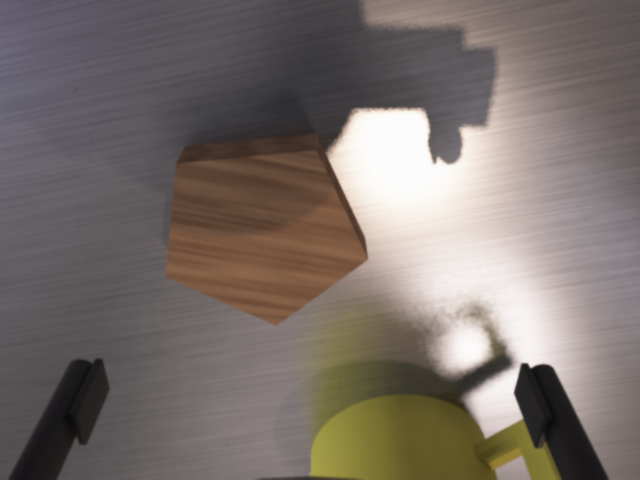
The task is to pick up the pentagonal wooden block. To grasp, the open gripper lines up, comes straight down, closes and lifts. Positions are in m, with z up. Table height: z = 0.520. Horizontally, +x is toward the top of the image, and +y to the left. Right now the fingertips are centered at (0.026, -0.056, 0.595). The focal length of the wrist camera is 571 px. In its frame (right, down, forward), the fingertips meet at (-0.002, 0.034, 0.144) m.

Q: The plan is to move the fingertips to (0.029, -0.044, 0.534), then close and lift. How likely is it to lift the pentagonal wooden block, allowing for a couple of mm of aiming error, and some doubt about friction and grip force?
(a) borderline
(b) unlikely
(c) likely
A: a

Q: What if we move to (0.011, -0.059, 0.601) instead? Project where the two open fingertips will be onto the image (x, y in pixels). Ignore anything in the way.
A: (120, 431) and (524, 435)

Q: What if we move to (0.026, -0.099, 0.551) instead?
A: (286, 272) and (609, 276)
